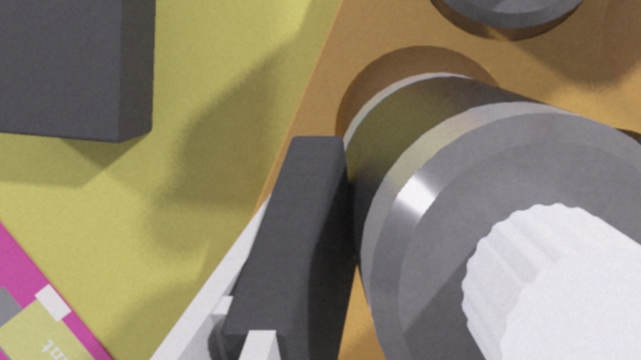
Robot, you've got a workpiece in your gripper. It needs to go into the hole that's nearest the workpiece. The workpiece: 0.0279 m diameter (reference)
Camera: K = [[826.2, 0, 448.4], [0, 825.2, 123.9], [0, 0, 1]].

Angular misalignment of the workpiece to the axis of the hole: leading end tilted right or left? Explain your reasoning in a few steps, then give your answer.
Leading end at (435, 170)
50 mm back along its center line: (540, 281)
If it were straight, that would be at (395, 287)
The difference has a component of 144.0 px right
At about 12.29 px/mm, that's 144.0 / 12.29 = 11.7 mm
Its back end leans asin(11.7 / 50) = 14° that way, so its leading end points left
=> left
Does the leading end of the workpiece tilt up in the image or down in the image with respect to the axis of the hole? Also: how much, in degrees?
0°
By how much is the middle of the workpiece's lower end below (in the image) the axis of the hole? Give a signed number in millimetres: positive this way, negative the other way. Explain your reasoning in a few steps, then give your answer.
Leading end at (435, 170), hole at (424, 135)
Gap along the axis ≈ 42.0 mm
Pushed straight in, it lands at (449, 128)
Its miss has a component of 7.1 px up in the image
Scale that way ≈ 5.16 px/mm
Offset = 7.1 / 5.16 = 1.4 mm
=> -1.4
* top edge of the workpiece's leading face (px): (435, 86)
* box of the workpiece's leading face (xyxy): [350, 86, 517, 252]
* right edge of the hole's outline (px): (514, 136)
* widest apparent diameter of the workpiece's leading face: 169 px
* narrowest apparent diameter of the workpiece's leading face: 163 px
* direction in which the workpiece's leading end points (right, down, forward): [-0.19, -0.13, 0.97]
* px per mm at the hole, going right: 5.2
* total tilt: 14°
